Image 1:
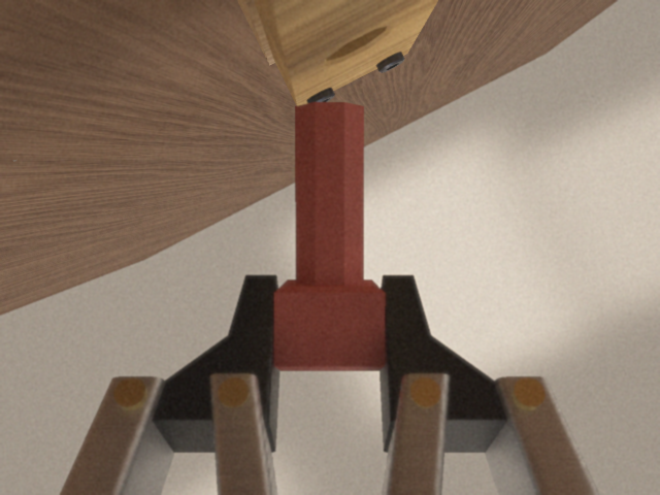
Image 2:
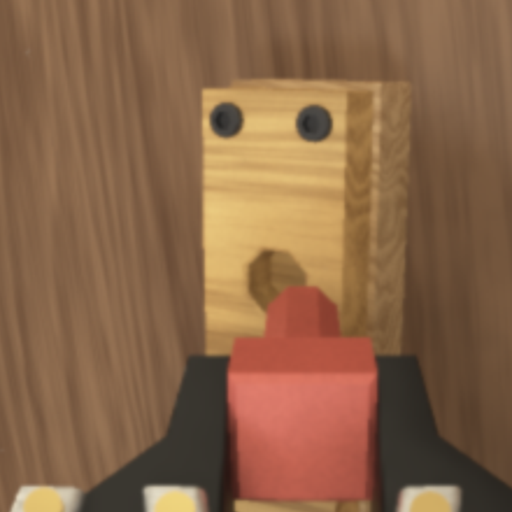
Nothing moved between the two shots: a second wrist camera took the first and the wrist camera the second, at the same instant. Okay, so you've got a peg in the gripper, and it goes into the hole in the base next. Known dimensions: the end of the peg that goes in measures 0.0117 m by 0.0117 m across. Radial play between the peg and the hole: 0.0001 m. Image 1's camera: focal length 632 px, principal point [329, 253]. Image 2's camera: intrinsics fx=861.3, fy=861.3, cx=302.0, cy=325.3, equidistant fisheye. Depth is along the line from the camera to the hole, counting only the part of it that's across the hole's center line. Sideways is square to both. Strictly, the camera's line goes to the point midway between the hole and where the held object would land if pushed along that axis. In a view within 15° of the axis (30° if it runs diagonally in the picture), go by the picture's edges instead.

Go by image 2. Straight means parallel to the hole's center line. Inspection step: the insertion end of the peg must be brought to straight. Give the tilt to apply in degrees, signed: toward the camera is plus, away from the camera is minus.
21.7°
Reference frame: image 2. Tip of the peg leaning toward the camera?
No
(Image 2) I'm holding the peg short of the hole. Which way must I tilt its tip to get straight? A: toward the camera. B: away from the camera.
A
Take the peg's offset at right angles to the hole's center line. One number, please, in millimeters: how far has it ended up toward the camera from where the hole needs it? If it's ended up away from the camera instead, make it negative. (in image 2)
+6.6 mm
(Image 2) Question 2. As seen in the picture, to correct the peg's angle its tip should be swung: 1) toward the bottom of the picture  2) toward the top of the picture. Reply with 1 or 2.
1
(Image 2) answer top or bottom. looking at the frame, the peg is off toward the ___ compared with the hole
bottom
